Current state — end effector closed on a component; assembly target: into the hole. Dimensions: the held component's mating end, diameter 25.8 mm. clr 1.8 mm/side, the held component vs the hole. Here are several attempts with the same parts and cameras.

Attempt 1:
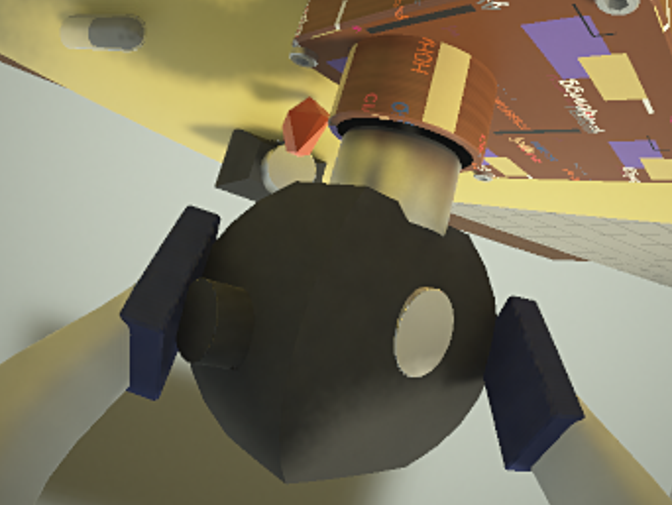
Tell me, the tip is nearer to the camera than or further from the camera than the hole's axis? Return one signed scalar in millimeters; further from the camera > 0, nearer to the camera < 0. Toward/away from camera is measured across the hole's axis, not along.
1.5

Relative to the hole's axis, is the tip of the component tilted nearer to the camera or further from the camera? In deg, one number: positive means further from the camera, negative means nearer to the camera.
0.0

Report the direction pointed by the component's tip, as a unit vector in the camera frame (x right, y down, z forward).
[0.25, -0.93, 0.26]

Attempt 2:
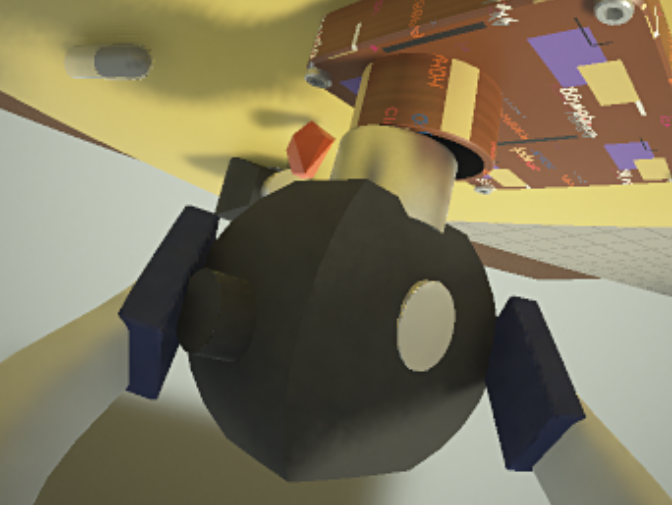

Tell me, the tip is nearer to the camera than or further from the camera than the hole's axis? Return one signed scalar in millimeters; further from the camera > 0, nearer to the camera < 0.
-3.7

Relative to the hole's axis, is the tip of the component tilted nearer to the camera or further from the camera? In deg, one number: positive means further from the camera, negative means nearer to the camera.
0.3

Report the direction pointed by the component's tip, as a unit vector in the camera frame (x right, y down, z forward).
[0.24, -0.92, 0.32]

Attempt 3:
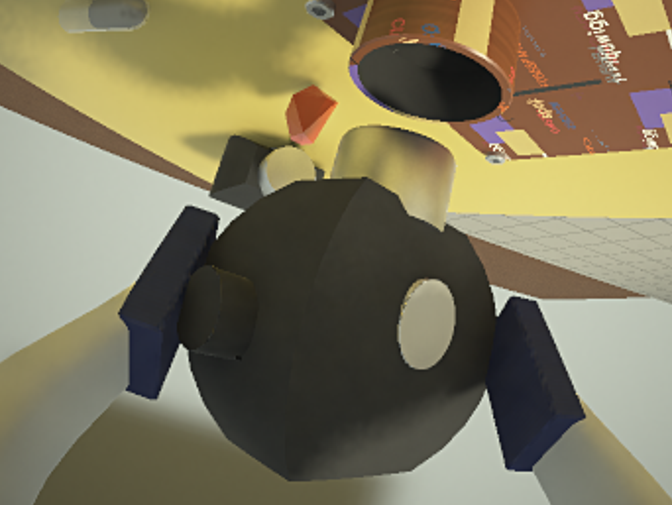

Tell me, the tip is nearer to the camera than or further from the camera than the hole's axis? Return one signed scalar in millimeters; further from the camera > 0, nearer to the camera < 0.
13.8

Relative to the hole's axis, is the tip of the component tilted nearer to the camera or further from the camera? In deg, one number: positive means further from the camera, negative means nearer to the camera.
-0.4

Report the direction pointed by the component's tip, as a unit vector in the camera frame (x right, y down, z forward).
[0.23, -0.91, 0.34]

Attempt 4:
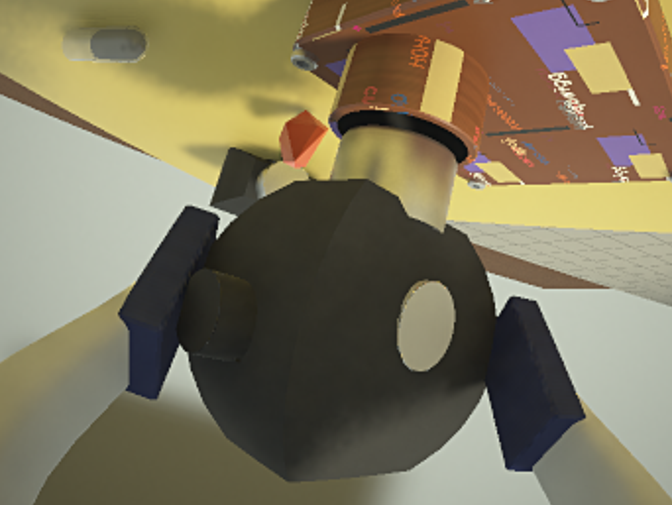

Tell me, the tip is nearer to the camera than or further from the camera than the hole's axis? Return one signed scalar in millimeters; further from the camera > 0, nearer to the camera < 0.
0.0

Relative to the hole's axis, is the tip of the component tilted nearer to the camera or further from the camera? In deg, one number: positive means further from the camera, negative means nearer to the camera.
0.0

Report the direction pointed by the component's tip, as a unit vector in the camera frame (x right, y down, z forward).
[0.24, -0.92, 0.32]

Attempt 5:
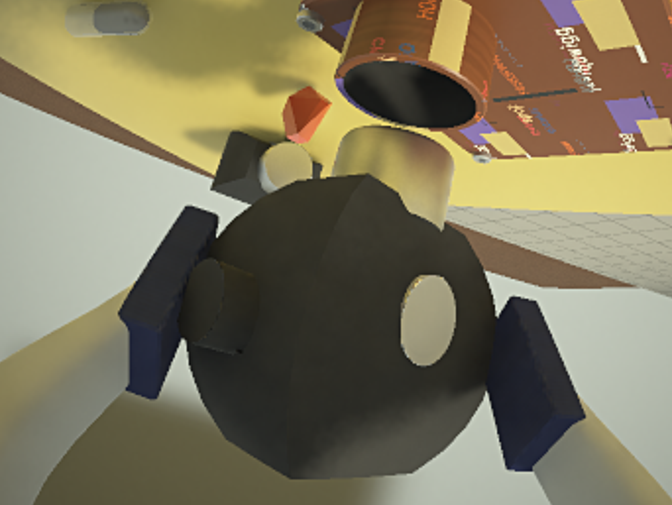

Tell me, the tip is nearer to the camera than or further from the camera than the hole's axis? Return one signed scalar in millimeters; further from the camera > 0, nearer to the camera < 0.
7.0

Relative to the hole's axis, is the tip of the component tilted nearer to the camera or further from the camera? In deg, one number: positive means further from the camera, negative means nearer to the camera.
3.7

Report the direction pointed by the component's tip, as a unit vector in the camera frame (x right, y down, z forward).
[0.22, -0.90, 0.38]

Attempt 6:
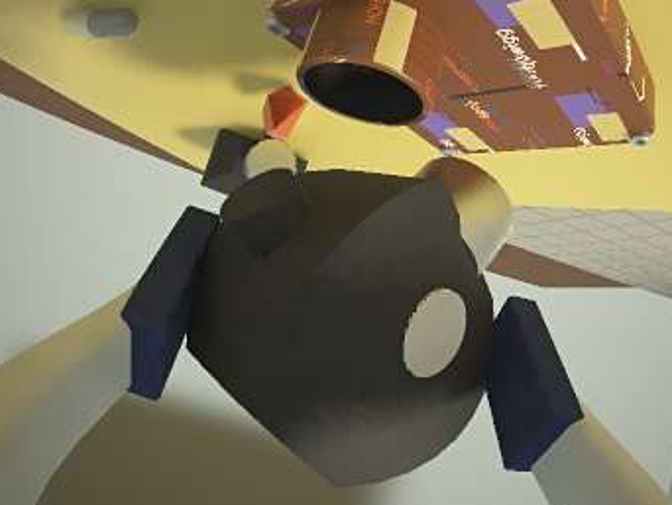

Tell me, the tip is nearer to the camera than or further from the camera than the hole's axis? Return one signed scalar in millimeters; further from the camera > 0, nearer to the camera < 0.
5.6

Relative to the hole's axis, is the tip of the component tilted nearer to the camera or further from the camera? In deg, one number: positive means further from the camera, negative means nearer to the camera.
19.4

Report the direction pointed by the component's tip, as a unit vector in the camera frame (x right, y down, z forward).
[0.63, -0.57, 0.53]

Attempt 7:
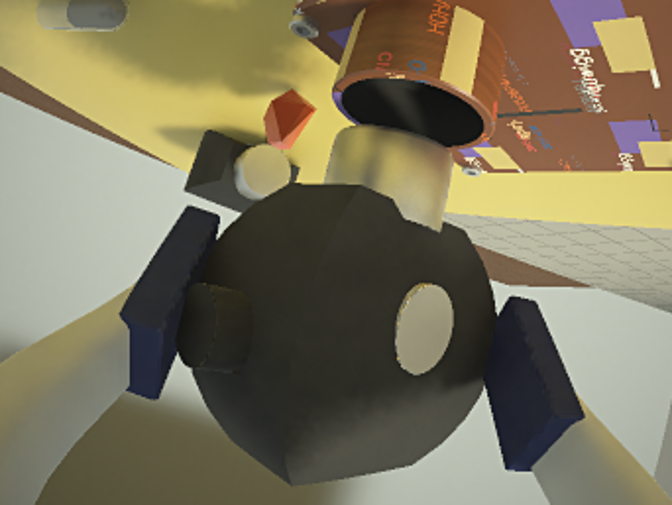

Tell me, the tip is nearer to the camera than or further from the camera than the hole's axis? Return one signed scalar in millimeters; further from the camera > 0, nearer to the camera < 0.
8.0

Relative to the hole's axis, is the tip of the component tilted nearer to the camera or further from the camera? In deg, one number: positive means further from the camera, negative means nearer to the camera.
-3.9

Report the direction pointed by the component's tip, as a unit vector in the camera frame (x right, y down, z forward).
[0.21, -0.94, 0.26]

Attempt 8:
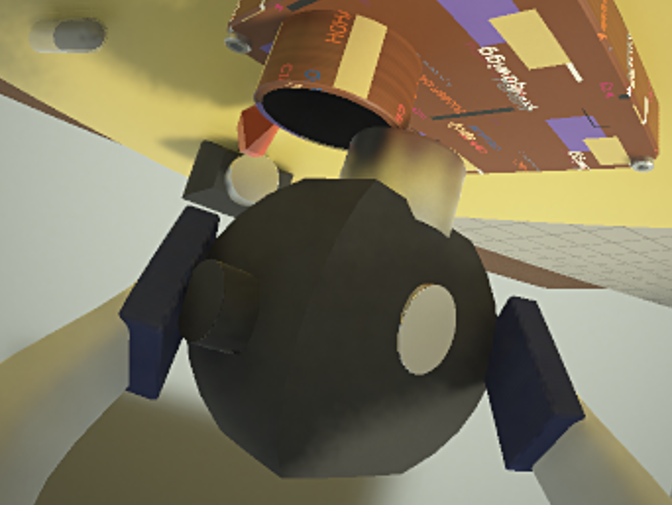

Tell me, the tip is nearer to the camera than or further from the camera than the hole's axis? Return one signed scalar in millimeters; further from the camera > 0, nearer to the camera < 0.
3.3

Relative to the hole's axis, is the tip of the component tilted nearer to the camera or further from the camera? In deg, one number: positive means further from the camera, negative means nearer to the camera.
0.5

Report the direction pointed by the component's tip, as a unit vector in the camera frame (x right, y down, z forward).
[0.29, -0.90, 0.33]
